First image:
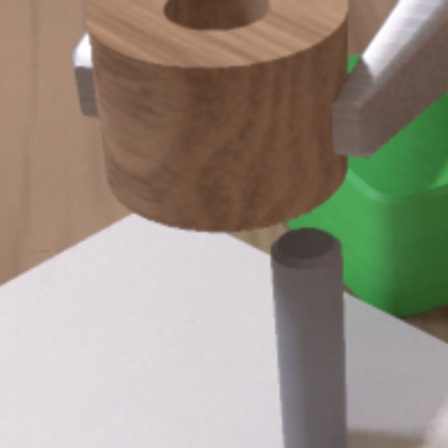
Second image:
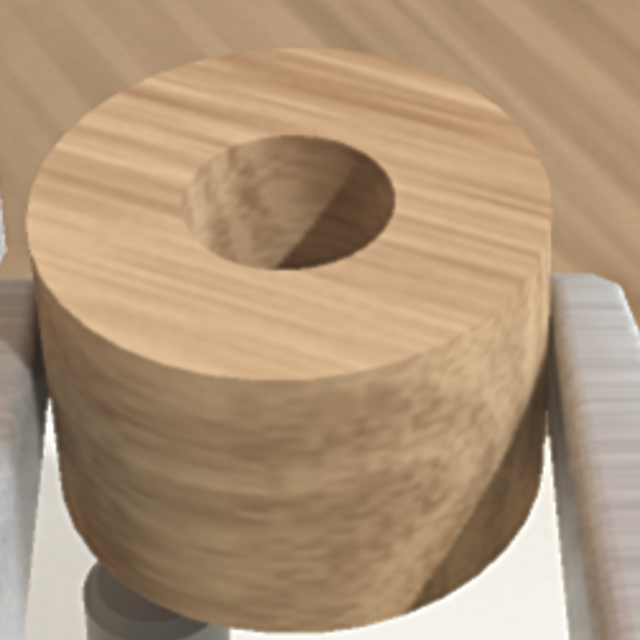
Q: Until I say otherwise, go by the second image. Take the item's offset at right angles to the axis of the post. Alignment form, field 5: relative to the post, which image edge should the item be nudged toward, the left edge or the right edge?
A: Left edge

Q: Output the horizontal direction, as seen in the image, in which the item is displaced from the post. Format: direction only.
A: right

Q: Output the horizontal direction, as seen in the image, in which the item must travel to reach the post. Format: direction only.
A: left

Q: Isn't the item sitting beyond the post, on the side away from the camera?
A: Yes
